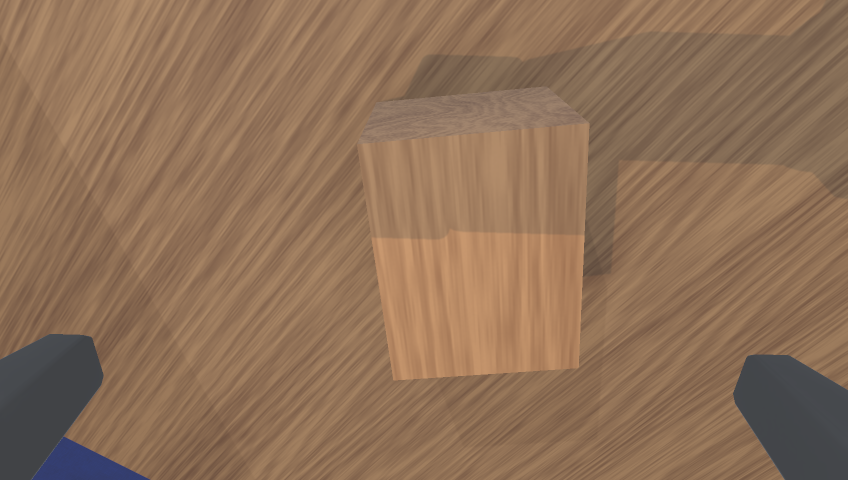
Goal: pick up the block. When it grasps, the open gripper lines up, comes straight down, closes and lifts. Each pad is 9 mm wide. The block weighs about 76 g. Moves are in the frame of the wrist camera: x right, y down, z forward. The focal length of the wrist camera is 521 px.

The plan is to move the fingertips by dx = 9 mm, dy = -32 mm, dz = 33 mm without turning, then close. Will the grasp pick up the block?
No.

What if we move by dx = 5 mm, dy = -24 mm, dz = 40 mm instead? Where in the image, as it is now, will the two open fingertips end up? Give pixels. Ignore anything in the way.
(236, 207) and (651, 219)

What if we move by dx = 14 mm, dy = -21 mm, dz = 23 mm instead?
(251, 217) and (739, 231)
